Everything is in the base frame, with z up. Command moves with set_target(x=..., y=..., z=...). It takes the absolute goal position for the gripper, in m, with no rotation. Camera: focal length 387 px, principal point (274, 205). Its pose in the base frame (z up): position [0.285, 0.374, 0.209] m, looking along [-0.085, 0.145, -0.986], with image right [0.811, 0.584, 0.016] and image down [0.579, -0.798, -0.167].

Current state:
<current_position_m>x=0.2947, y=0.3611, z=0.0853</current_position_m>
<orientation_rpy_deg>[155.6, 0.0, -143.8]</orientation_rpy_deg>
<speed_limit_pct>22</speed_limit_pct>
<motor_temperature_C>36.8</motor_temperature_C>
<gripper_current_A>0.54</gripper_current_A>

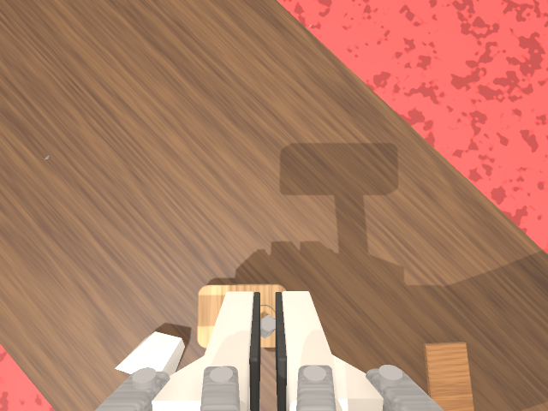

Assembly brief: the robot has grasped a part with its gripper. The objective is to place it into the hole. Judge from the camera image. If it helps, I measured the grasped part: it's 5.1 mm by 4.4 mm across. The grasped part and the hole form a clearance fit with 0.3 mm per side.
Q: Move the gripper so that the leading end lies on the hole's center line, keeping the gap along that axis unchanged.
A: set_target(x=0.2939, y=0.3608, z=0.0853)
